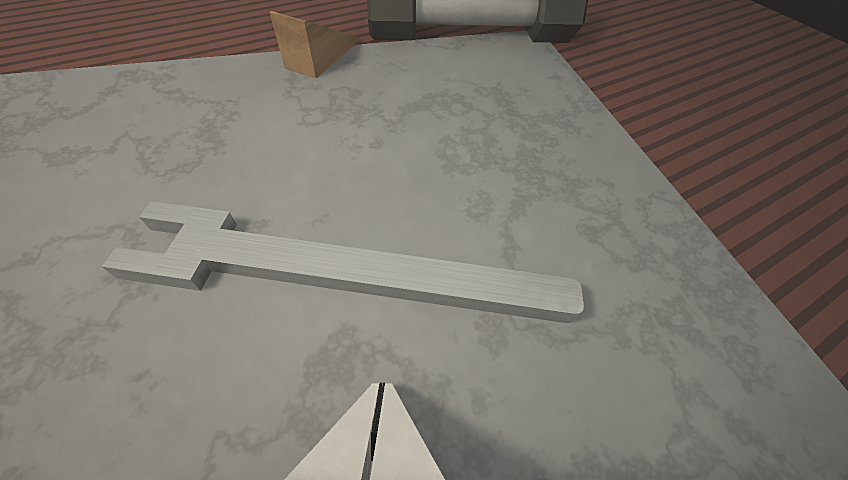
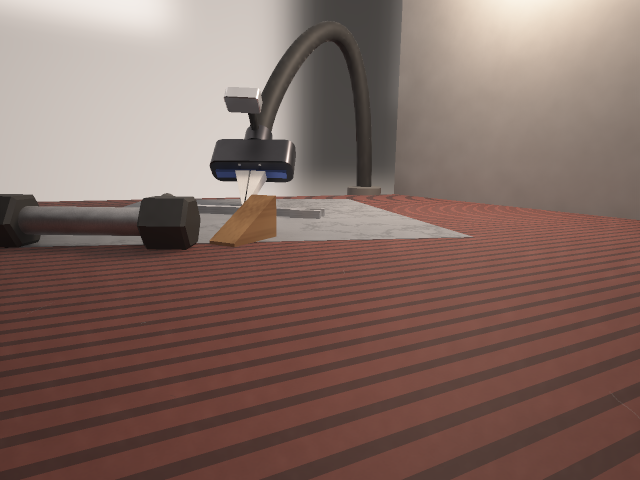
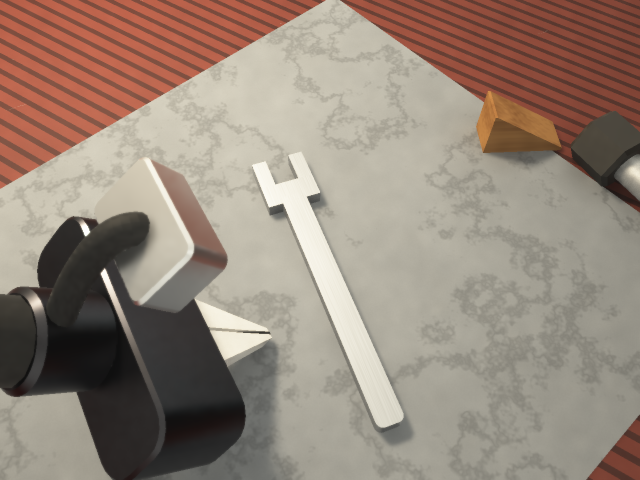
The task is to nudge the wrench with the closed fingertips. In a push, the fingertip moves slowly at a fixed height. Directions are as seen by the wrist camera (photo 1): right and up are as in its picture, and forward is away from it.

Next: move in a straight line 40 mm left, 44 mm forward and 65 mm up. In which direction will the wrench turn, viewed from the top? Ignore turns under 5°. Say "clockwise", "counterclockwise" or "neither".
neither

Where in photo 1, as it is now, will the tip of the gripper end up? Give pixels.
(313, 232)

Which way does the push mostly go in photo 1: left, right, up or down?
up
